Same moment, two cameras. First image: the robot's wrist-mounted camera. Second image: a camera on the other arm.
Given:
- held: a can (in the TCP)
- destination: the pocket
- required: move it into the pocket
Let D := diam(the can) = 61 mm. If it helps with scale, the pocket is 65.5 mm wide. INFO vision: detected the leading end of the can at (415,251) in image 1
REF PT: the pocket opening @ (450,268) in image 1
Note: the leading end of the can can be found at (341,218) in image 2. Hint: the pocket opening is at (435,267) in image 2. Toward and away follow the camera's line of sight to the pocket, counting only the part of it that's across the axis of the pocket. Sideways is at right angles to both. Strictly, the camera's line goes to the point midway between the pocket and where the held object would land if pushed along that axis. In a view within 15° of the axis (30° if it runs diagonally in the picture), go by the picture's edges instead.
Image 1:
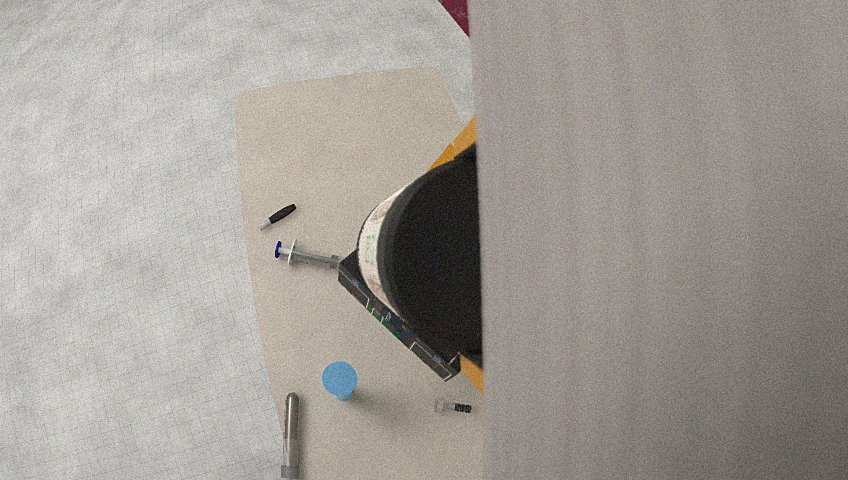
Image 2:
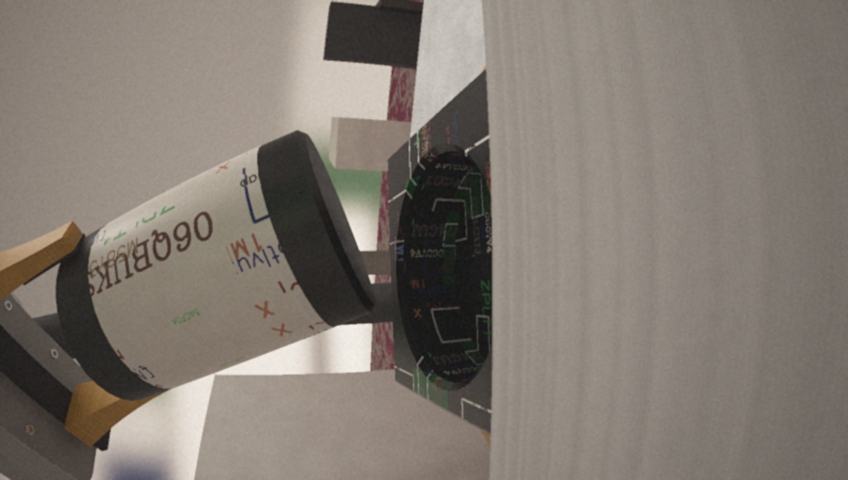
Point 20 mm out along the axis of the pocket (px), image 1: (460,252)
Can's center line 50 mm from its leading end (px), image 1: (444,253)
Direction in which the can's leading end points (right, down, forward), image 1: [-0.26, 0.02, 0.97]
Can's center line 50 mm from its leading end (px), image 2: (204,277)
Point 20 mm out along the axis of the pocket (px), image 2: (366,268)
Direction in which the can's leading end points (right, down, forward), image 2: [0.92, -0.38, 0.10]
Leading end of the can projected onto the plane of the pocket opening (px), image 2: (409,220)
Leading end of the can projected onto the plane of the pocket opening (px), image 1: (407,270)

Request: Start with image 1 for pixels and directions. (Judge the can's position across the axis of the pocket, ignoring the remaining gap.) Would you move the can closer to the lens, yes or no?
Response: No

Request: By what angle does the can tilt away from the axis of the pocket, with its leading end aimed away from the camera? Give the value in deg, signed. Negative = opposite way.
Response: 24

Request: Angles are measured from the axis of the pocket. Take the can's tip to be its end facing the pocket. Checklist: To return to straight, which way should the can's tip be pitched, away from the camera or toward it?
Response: The tip should be pitched 24° toward the camera.

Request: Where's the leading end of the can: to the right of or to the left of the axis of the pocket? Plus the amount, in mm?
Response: Left, 21.0 mm

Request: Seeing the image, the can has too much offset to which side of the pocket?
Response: The left
